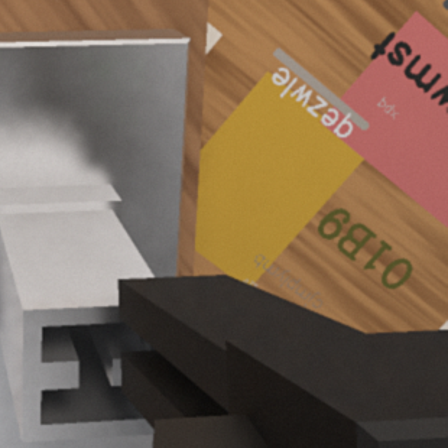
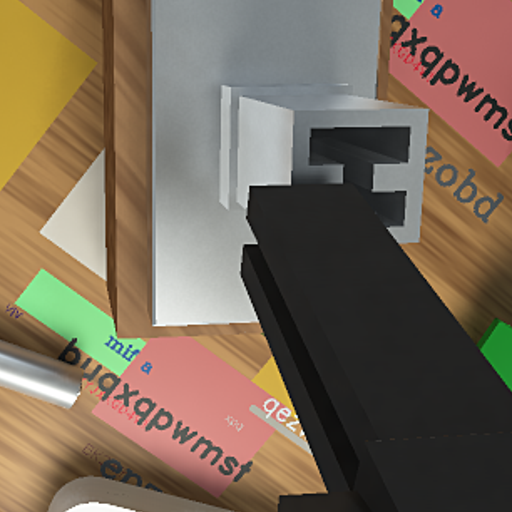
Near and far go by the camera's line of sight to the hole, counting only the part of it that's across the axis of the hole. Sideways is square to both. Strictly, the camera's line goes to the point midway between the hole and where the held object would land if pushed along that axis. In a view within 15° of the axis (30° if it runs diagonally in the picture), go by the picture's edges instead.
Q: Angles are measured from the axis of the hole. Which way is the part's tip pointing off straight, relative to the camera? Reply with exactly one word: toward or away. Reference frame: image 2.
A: toward
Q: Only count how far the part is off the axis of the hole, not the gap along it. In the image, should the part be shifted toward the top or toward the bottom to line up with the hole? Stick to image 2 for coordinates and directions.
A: Toward the top
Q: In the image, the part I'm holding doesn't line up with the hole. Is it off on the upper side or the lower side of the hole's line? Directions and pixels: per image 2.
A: lower
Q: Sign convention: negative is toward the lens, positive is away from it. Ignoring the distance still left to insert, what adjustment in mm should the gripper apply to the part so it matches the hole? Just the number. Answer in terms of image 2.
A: 6.3
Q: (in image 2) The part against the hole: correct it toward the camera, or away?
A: away
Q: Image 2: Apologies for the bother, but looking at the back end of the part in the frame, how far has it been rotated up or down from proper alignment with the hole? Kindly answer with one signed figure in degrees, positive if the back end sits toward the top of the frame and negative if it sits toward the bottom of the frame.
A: -14°
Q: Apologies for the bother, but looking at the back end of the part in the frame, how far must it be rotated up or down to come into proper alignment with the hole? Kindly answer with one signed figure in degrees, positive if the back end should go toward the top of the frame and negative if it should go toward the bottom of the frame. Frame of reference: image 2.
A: +14°
